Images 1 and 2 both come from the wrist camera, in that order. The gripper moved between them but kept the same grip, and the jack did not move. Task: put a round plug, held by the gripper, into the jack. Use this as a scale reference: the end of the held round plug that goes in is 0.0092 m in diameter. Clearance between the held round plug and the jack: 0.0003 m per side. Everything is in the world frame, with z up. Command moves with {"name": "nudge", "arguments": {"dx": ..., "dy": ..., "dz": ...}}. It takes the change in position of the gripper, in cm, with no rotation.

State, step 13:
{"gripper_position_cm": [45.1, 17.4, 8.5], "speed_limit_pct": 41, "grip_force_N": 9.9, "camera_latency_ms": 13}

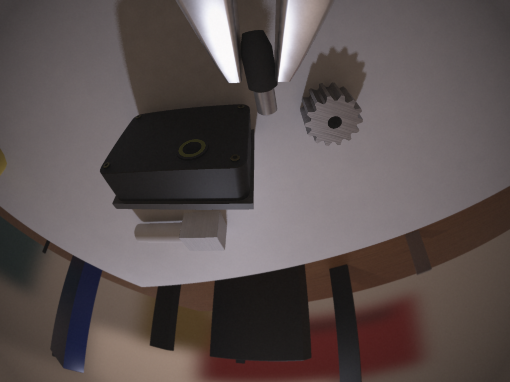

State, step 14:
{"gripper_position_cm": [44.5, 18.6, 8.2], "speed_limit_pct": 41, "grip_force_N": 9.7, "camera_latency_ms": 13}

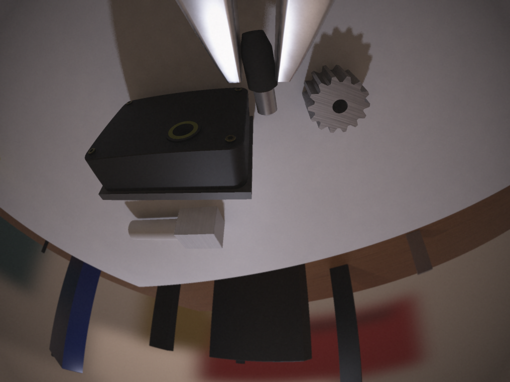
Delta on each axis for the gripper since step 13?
[-0.6, 1.2, -0.3]

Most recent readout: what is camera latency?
13 ms
